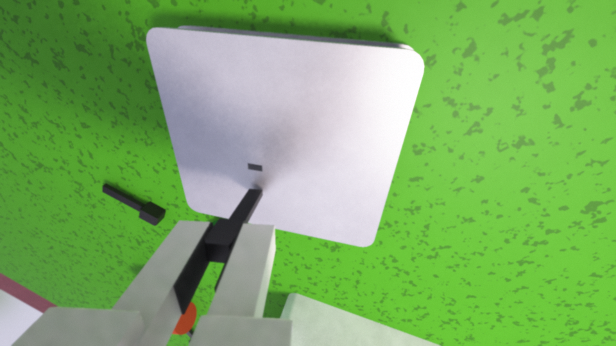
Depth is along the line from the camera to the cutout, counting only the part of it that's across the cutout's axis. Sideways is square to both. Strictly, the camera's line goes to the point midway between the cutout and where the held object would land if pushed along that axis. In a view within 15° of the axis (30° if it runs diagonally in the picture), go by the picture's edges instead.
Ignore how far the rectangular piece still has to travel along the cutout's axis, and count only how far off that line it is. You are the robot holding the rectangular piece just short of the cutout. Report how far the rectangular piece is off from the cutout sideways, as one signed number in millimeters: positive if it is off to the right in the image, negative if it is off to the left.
+8.4 mm

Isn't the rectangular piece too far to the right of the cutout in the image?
Yes

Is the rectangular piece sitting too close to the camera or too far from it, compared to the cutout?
Too far

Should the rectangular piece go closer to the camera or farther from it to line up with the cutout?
Closer

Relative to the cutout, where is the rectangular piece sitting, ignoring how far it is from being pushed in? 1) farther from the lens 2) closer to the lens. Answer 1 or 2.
1

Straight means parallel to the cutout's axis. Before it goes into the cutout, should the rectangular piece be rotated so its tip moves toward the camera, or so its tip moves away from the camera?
It should be rotated so its tip moves toward the camera.

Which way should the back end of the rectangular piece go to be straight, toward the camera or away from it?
Away from the camera, by 12°.

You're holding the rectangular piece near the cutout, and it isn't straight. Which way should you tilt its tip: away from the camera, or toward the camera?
toward
